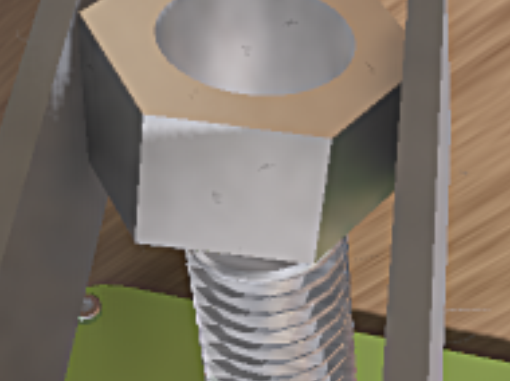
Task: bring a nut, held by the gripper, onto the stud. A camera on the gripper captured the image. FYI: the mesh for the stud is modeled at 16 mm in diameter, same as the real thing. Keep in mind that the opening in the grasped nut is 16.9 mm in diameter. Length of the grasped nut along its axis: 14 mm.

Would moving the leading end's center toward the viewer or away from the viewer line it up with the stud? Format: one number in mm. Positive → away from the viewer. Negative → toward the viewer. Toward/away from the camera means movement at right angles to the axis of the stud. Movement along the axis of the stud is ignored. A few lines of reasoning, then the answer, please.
Leading end at (242, 161), stud at (263, 212)
Gap along the axis ≈ 11.1 mm
Pushed straight on, it lands at (251, 241)
Its miss has a component of 27.4 px toward the viewer
Scale that way ≈ 8.05 px/mm
Offset = 27.4 / 8.05 = 3.4 mm
Final answer: 3.4
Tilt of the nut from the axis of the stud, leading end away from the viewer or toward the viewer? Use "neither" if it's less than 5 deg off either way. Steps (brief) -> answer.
Leading end at (242, 161)
10 mm back along its center line: (252, 70)
If it were straight, that would be at (233, 81)
The difference has a component of 10.9 px away from the viewer
At about 8.15 px/mm, that's 10.9 / 8.15 = 1.3 mm
Its back end leans asin(1.3 / 10) = 7° that way, so its leading end points toward the viewer
Final answer: Toward
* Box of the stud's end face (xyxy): [186, 157, 340, 272]
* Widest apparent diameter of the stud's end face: 154 px
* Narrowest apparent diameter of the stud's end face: 114 px
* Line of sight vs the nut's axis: 51 deg
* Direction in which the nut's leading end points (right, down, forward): [-0.17, 0.82, 0.55]
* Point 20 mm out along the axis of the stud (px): (248, 61)
